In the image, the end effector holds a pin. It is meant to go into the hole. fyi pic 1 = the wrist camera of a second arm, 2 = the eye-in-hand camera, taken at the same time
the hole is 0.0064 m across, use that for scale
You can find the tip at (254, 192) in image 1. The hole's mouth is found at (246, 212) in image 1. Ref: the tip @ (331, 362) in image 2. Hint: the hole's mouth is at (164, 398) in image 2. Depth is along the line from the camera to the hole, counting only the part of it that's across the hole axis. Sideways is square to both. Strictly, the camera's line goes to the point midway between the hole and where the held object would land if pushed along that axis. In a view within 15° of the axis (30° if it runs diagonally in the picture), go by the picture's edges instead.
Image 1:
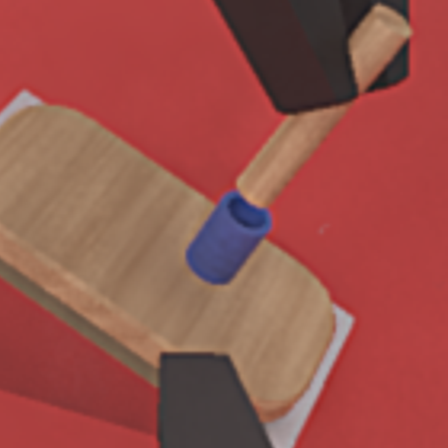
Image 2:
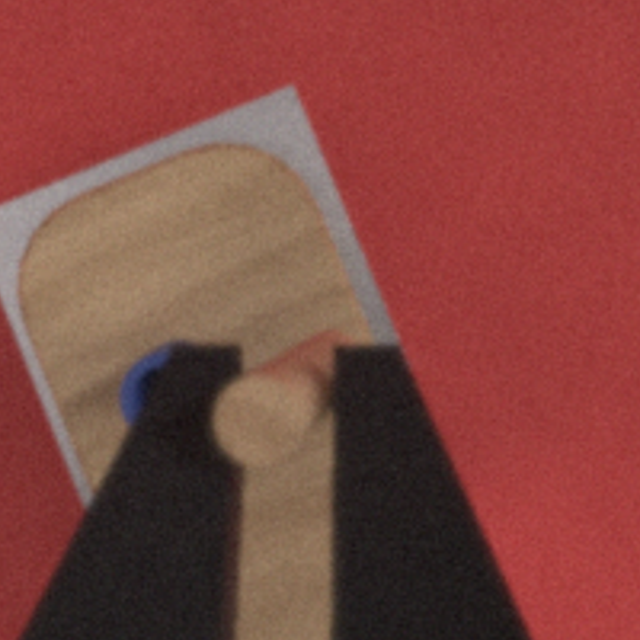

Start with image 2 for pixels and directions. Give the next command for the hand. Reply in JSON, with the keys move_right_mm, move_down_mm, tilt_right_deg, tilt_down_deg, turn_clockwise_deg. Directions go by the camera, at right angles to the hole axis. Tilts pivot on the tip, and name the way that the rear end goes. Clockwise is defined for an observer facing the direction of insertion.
{"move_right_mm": -16.5, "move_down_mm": 5.5, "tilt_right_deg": 8, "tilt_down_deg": 0, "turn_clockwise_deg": 0}
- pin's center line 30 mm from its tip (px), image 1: (385, 29)
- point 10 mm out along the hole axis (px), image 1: (277, 169)
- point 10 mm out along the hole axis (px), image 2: (150, 414)
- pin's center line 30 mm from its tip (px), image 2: (261, 417)
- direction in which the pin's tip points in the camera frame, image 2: [0.14, 0.05, 0.99]
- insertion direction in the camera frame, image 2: [0.00, 0.05, 1.00]
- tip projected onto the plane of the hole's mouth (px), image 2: (334, 341)
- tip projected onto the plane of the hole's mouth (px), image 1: (198, 271)
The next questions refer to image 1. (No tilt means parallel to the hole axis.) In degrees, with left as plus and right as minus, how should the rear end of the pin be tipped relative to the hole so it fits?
+2.9°
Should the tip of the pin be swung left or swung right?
It should be swung right.
